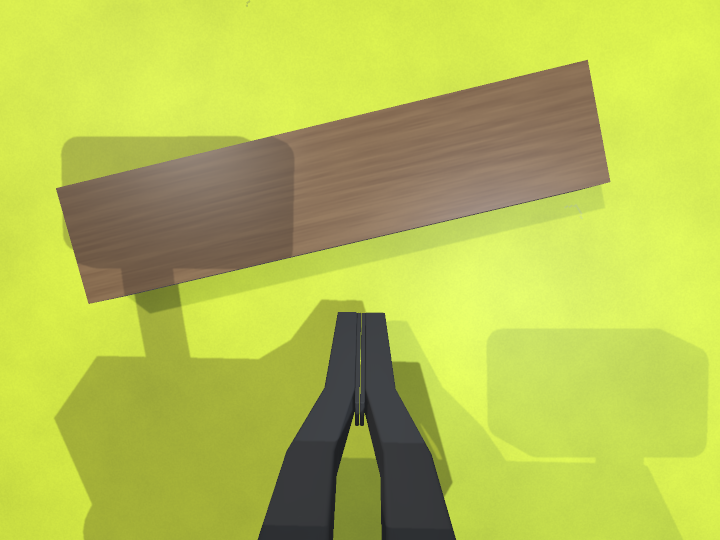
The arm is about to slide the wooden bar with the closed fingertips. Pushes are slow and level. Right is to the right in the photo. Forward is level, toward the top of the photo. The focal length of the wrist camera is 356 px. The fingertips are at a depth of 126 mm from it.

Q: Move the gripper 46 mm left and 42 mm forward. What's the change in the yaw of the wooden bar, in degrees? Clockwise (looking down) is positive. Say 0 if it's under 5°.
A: 17

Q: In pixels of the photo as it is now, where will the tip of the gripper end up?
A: [229, 206]
